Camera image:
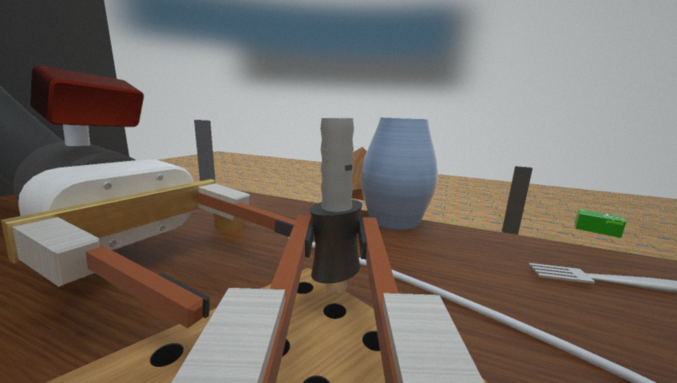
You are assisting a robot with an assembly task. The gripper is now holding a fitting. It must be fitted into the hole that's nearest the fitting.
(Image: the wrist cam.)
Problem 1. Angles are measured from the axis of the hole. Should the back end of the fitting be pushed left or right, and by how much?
Right, 1.6°
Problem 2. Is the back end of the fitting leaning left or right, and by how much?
Left, 1.6°
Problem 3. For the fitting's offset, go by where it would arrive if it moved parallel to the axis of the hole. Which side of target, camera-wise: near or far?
Far.
